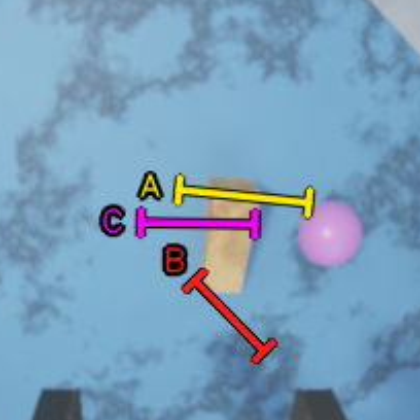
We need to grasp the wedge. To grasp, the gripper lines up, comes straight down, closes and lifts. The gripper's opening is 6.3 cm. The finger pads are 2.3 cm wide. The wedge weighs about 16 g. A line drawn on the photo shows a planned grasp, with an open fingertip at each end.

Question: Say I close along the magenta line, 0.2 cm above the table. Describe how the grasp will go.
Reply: It's held firmly, and lifts cleanly.
